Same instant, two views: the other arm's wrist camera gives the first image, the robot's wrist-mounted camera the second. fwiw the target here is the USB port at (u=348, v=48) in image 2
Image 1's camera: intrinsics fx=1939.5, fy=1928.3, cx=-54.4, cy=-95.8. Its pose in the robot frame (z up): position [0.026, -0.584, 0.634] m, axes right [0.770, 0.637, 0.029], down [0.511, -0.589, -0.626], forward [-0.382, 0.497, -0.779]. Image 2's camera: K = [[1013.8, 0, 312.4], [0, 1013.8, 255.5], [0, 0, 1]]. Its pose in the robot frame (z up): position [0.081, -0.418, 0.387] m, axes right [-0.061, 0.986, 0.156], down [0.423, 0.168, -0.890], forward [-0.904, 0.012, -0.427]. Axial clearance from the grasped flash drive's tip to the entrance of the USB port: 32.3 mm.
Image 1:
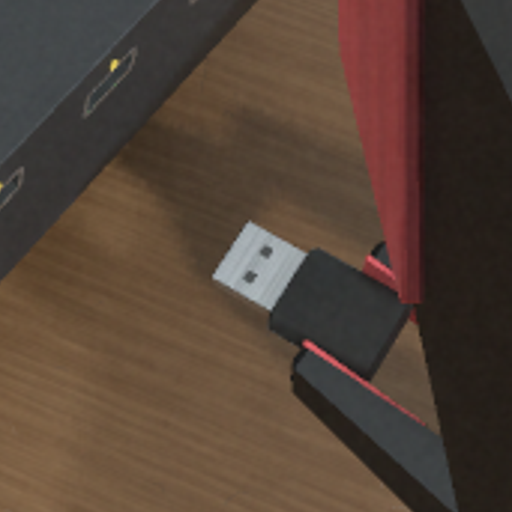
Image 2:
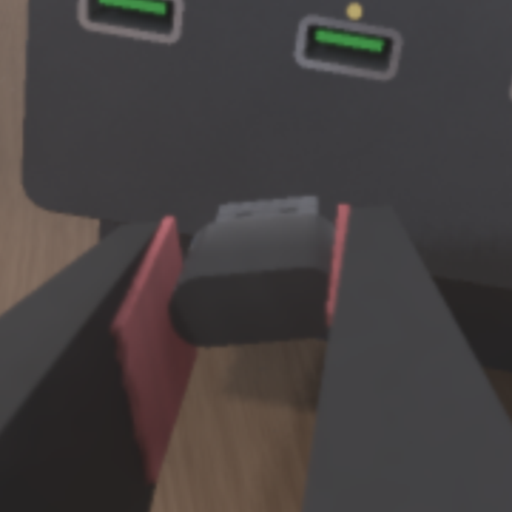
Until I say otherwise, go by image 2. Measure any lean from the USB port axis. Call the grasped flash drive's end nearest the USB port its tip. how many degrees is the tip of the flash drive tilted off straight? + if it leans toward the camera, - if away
-7°
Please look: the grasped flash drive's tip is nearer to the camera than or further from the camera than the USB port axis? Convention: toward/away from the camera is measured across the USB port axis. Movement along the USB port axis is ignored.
Further
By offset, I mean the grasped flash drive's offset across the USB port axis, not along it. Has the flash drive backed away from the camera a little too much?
Yes
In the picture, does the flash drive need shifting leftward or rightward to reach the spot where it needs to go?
It needs shifting rightward.
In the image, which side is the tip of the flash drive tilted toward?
Left
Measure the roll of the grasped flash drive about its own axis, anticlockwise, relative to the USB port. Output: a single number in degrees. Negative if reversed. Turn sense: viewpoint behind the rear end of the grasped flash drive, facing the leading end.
15
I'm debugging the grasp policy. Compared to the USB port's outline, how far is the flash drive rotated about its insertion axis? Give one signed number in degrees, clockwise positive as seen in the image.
-15°
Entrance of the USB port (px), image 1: [109, 81]
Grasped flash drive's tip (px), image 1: [230, 252]
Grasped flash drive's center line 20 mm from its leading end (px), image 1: [332, 311]
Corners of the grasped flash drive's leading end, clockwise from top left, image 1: [247, 219], [250, 229], [213, 285], [210, 276]
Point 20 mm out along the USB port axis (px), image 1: [203, 145]
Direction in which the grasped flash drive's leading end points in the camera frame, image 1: [-0.79, -0.41, 0.46]
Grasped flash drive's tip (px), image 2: [270, 217]
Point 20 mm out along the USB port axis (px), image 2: [343, 85]
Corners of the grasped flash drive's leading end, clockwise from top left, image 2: [220, 204], [317, 195], [321, 230], [224, 239]
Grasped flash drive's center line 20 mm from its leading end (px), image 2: [261, 271]
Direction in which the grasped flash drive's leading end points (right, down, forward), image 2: [0.01, -0.32, 0.95]
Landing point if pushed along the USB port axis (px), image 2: [291, 134]
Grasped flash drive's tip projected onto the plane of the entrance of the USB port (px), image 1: [81, 148]
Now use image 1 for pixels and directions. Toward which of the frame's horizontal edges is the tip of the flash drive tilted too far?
Toward the bottom edge
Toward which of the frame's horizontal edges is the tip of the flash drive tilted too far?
Toward the bottom edge
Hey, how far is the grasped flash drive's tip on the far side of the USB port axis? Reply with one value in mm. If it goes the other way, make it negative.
10
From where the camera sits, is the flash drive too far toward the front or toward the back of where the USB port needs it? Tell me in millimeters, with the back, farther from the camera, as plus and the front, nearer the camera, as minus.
+10 mm
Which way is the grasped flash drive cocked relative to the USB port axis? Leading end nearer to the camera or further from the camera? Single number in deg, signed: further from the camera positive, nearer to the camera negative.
5
